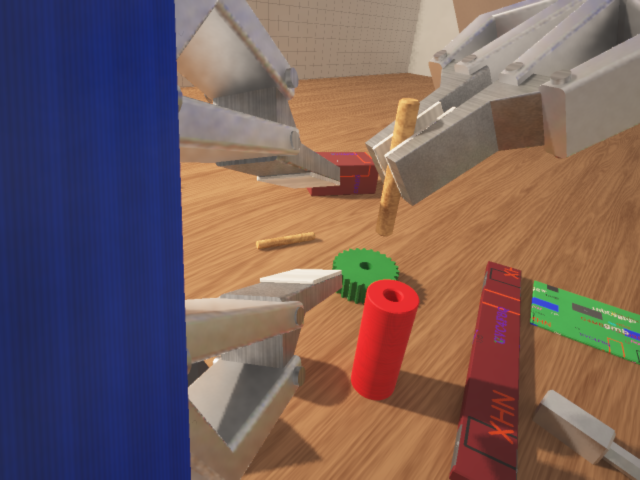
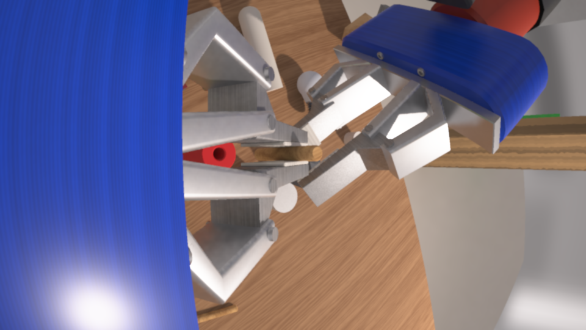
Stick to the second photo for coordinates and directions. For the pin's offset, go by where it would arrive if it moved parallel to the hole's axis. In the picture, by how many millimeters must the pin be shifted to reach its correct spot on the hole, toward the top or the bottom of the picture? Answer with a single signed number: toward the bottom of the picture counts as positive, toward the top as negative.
-1.1 mm
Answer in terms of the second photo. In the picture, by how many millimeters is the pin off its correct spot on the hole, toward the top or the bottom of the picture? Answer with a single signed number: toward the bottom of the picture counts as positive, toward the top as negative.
+1.1 mm
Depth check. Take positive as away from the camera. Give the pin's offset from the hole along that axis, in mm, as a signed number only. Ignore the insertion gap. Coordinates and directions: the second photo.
+9.8
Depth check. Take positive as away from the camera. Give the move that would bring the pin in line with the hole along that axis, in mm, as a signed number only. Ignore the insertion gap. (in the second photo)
-9.8
